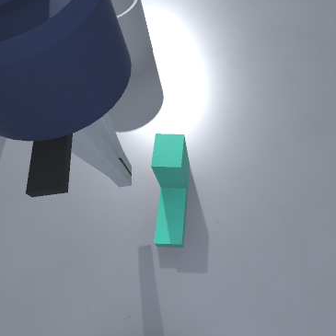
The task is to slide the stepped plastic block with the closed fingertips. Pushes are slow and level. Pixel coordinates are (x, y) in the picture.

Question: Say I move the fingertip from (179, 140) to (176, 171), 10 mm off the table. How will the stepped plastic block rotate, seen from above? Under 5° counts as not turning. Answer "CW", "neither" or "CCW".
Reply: neither
